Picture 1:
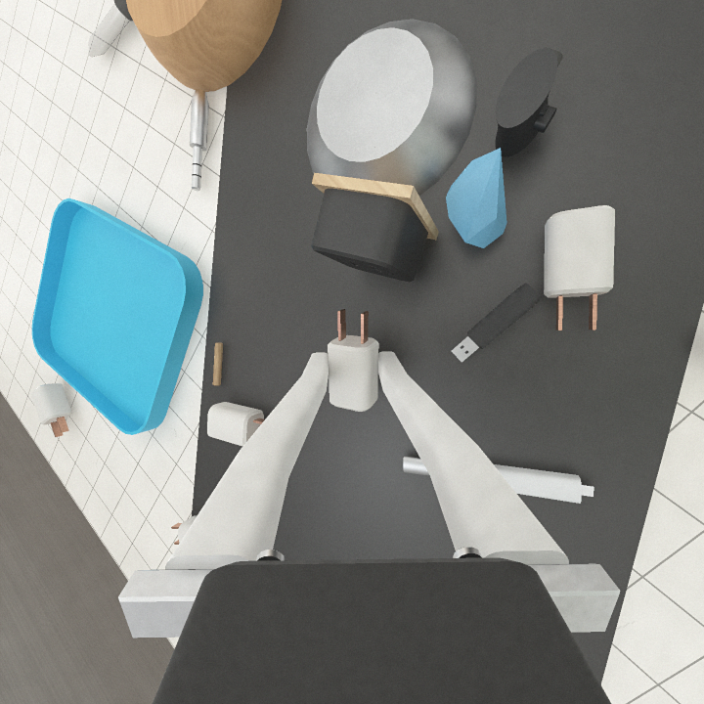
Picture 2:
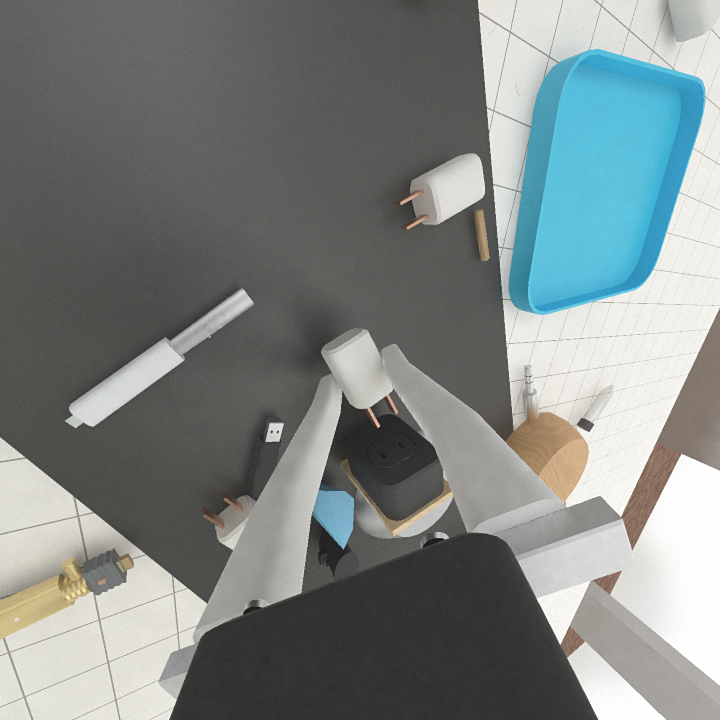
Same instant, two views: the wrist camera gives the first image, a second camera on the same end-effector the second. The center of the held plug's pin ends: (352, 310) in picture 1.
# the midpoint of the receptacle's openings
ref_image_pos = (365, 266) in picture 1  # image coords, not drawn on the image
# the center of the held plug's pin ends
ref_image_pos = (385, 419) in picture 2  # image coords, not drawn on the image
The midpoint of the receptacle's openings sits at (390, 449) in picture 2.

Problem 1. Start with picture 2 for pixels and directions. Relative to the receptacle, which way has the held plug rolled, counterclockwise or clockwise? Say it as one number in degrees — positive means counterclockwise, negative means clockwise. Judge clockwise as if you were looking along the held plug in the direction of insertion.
-1
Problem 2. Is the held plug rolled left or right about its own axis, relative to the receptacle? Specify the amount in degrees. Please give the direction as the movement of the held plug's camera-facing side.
Left, 1°
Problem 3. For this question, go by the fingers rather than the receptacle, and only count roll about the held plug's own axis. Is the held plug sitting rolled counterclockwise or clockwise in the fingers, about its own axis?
Counterclockwise
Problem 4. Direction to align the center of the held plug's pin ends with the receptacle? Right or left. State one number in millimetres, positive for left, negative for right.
0.1
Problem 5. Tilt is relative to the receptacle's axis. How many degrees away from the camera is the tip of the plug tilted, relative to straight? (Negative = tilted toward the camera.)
-9°
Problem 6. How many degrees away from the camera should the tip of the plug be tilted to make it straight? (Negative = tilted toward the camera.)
9°
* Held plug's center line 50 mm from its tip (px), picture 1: (353, 399)
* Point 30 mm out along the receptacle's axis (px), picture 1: (349, 325)
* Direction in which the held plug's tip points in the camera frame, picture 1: [-0.01, -0.94, -0.34]
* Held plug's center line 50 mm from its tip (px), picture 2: (343, 341)
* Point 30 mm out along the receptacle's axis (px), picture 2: (383, 408)
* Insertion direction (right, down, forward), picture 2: [0.18, 0.86, 0.47]
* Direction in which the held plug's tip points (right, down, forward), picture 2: [0.45, 0.84, 0.30]
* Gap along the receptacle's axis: 22.4 mm
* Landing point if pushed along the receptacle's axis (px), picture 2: (391, 449)
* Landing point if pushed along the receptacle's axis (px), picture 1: (365, 266)
